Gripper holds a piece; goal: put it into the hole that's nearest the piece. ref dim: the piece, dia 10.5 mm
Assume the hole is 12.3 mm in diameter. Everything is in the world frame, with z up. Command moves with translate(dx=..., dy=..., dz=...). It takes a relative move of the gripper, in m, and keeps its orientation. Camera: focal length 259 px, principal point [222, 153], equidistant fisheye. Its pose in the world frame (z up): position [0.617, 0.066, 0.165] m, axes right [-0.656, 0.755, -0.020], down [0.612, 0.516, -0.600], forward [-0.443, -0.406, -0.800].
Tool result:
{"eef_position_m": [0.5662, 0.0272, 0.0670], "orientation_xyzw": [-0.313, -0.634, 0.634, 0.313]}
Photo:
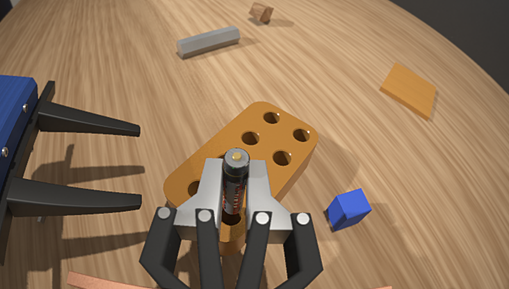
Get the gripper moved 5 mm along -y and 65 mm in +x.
translate(dx=0.0650, dy=-0.0050, dz=0.0000)
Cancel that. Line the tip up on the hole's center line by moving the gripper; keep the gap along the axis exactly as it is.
translate(dx=0.0021, dy=0.0007, dz=0.0000)
